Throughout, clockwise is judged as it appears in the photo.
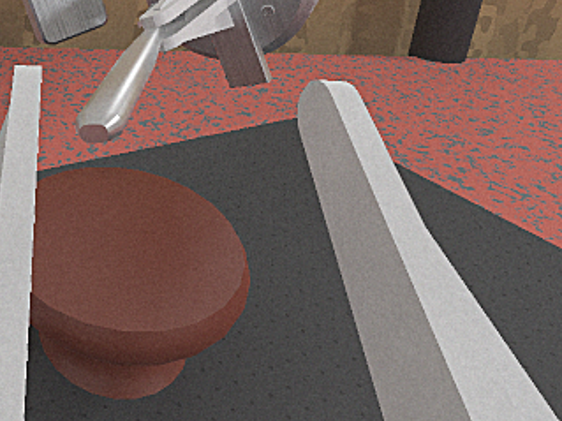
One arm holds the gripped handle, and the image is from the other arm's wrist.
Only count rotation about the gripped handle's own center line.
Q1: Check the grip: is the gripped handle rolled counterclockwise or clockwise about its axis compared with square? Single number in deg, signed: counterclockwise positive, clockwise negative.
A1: -10

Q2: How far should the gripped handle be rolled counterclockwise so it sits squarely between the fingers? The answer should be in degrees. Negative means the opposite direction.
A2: 10
